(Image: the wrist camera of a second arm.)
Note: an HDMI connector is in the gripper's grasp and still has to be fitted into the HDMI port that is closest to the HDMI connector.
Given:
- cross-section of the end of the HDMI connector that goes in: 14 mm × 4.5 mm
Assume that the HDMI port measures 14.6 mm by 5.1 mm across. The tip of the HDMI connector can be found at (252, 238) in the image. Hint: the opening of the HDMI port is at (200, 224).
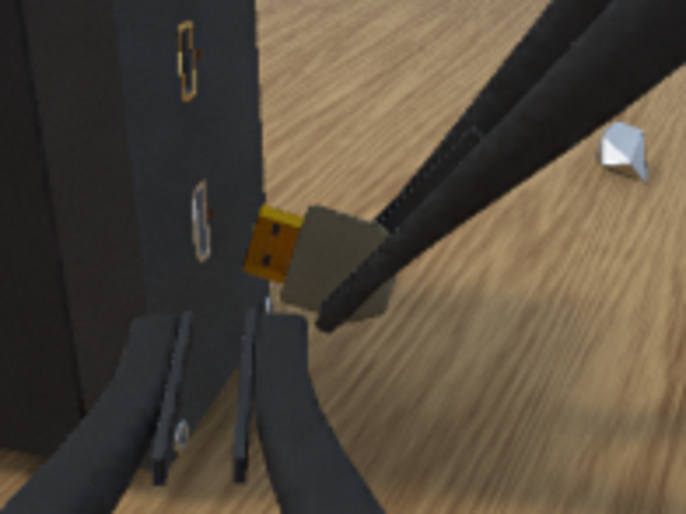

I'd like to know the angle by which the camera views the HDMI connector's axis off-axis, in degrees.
83°

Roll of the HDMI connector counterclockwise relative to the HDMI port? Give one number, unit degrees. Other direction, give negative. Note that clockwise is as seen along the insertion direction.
-24

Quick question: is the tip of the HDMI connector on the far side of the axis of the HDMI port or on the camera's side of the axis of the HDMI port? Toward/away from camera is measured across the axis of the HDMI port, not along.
camera's side

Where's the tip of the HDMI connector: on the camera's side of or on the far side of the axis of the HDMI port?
camera's side

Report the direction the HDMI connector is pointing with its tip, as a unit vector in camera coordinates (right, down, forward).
[-0.95, -0.31, 0.06]

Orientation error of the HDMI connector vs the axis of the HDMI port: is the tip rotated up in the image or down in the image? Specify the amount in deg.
up, 12°

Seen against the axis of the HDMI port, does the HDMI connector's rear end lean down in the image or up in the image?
down

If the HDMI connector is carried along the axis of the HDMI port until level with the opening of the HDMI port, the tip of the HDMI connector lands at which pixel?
(192, 231)

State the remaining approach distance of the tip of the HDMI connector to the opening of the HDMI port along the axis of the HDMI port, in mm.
12.9 mm

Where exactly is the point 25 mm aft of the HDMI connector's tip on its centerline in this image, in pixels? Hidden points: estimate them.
(371, 276)

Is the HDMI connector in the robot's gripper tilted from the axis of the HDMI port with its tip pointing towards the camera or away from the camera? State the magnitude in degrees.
towards, 11°

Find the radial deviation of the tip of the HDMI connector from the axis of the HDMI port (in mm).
4.3 mm
